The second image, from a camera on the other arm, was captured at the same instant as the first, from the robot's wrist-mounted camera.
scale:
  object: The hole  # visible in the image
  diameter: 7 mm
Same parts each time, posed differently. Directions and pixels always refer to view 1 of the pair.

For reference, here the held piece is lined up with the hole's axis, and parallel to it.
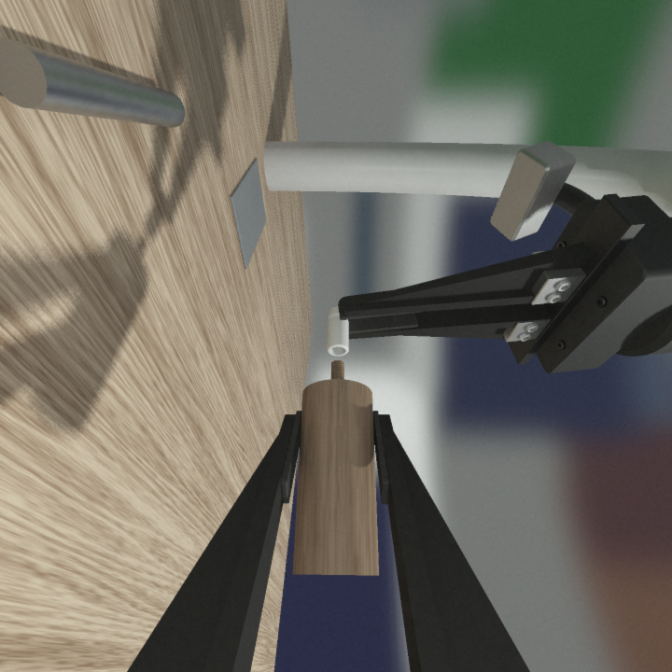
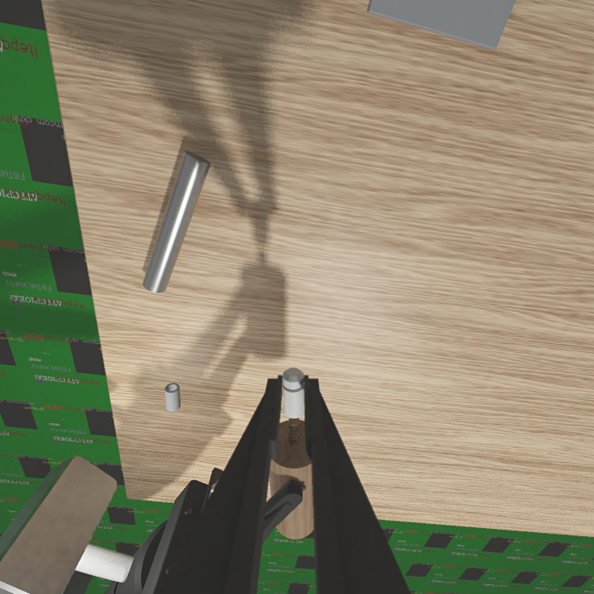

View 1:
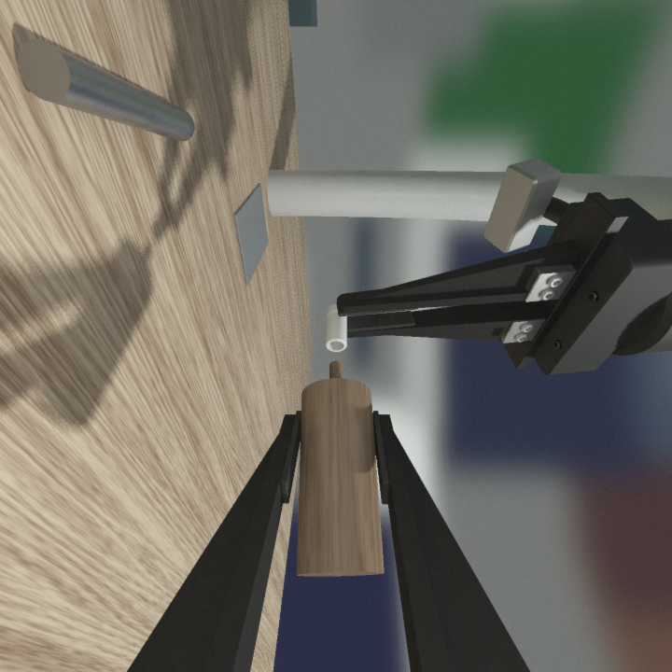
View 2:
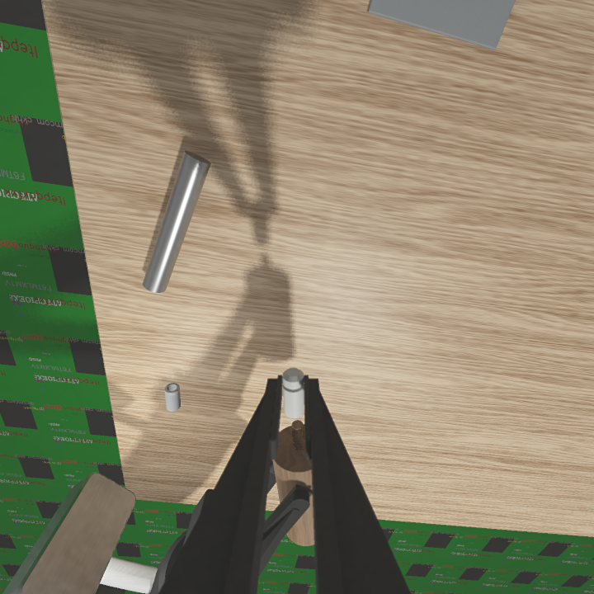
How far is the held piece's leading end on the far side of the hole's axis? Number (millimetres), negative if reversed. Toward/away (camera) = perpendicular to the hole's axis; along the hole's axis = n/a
2

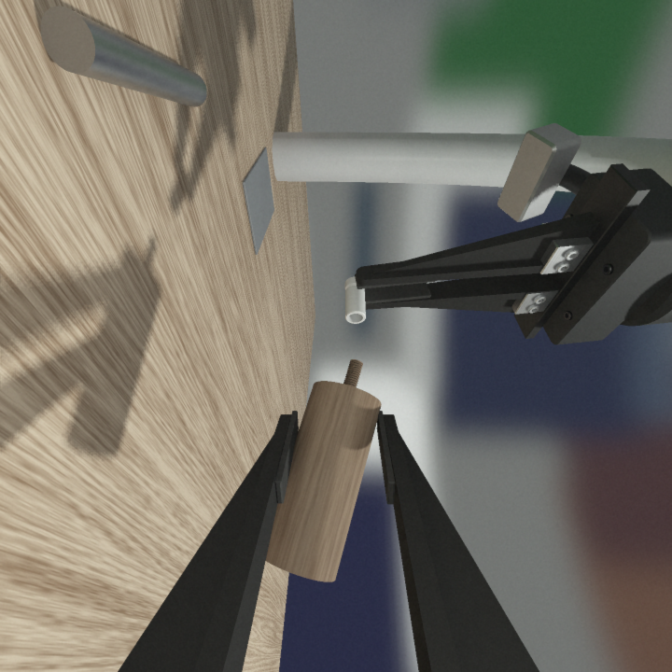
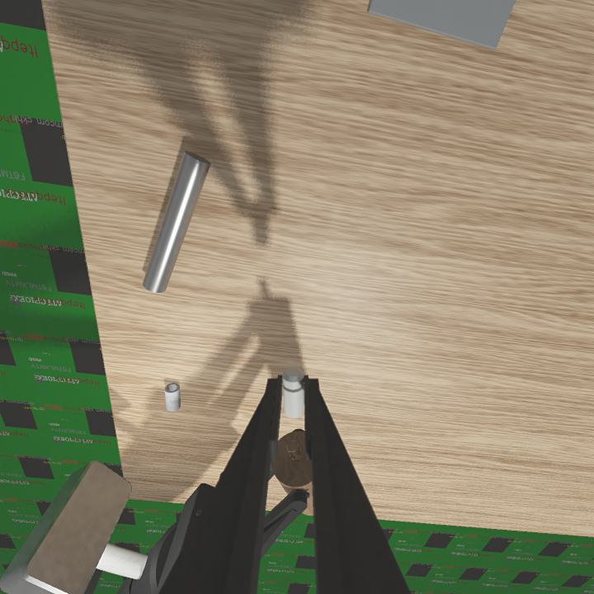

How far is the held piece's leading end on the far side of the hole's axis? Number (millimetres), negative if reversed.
-1

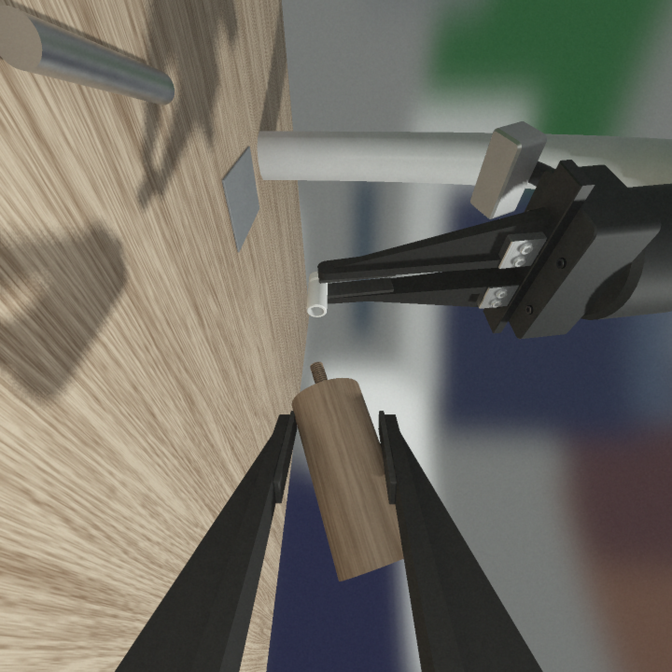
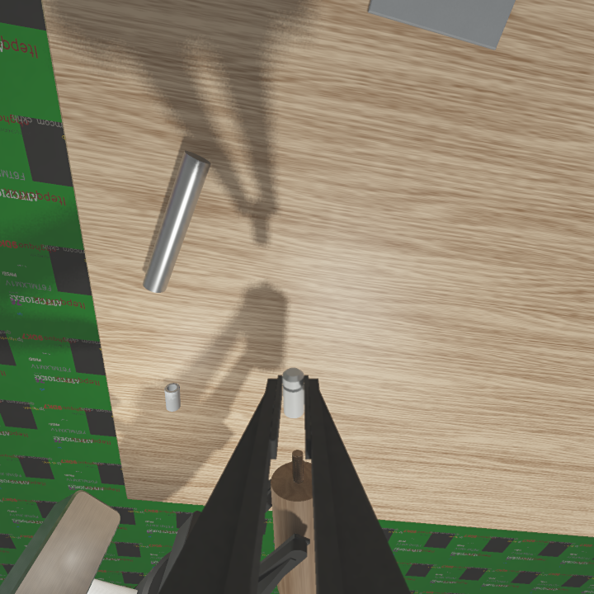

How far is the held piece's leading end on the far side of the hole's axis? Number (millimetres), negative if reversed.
1
